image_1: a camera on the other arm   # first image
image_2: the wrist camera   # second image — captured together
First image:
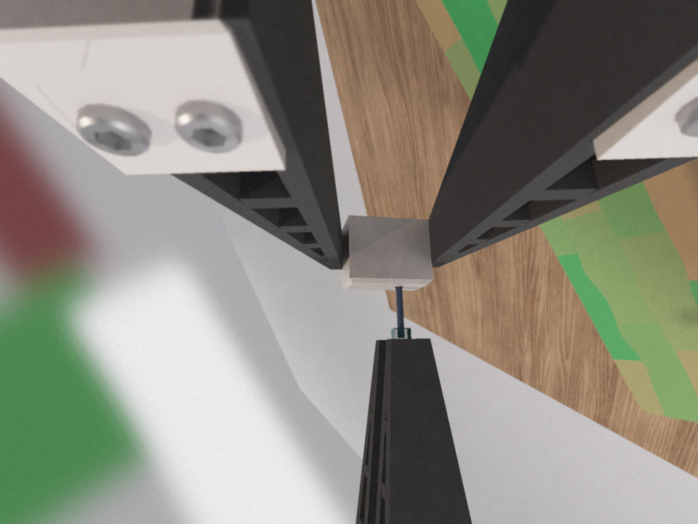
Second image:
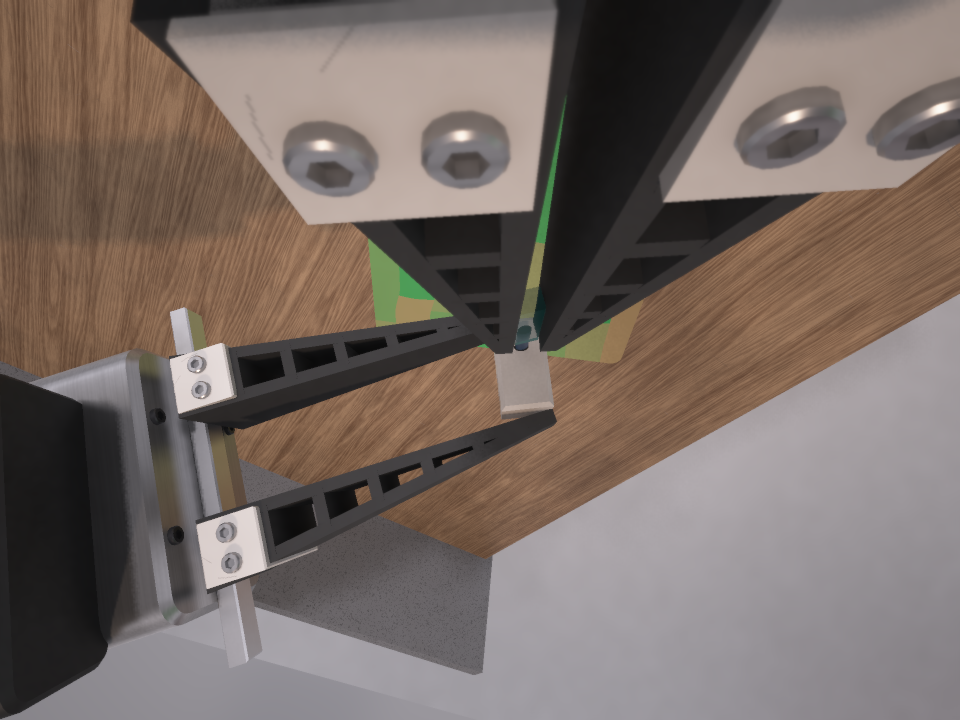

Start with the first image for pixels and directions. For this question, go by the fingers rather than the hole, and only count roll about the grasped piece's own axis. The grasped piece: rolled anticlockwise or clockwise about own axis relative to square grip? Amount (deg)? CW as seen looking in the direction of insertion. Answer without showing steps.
Anticlockwise, 11 degrees
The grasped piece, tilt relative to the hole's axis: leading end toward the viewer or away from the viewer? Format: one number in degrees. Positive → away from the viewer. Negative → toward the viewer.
0
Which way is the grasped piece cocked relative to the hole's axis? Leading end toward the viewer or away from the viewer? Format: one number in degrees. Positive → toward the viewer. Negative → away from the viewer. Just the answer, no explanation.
0
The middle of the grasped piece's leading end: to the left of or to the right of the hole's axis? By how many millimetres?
0.0 mm
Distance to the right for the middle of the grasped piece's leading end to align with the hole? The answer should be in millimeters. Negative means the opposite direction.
0.0
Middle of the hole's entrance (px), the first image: (398, 287)
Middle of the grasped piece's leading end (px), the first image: (399, 287)
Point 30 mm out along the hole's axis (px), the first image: (403, 381)
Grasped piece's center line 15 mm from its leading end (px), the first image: (400, 333)
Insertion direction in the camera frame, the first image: [-0.01, -0.97, 0.24]
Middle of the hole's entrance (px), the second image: (521, 346)
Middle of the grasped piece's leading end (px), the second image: (521, 346)
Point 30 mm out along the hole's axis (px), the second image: (526, 313)
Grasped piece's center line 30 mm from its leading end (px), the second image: (527, 312)
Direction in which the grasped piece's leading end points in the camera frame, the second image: [0.04, 0.23, 0.97]
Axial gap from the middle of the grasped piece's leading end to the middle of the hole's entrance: 0.2 mm
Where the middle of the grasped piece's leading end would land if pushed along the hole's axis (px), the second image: (521, 346)
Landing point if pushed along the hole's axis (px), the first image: (398, 287)
